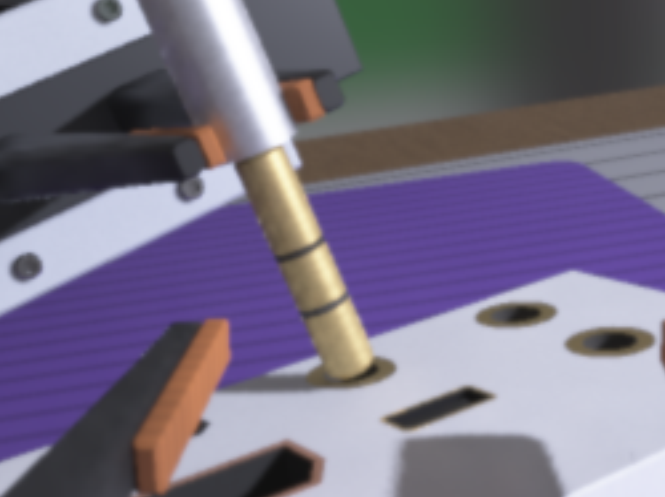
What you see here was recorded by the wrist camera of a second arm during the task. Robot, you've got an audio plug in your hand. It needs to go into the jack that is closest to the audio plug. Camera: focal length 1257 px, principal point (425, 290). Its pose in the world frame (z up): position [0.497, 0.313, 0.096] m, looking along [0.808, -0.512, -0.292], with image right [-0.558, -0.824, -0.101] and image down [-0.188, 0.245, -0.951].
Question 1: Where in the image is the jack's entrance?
(351, 372)
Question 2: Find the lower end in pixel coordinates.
(353, 370)
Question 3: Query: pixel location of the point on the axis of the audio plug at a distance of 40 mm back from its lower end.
(219, 67)
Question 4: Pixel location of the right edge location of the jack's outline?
(379, 368)
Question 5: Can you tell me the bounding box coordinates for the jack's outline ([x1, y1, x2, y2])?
[323, 362, 379, 382]
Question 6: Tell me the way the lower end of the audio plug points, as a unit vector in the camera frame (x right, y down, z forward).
[0.37, 0.88, 0.29]
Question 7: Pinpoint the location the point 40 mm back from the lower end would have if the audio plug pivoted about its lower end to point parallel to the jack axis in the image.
(311, 44)
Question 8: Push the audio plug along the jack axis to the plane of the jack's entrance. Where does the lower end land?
(354, 382)
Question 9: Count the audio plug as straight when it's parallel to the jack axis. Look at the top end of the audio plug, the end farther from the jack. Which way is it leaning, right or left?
Left
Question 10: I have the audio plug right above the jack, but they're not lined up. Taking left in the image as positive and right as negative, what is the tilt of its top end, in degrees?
15.7°
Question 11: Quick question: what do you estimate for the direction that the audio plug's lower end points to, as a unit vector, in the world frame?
[-0.14, -0.23, -0.96]
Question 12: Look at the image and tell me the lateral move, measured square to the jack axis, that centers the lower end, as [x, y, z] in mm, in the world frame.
[3.5, -1.6, 0.0]
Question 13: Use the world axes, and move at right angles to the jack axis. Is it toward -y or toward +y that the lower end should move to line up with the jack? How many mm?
-y, 2 mm
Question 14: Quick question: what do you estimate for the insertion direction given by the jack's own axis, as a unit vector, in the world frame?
[0.00, 0.00, -1.00]
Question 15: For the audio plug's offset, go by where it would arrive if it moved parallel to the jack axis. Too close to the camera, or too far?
Too close.
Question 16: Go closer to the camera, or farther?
Farther.
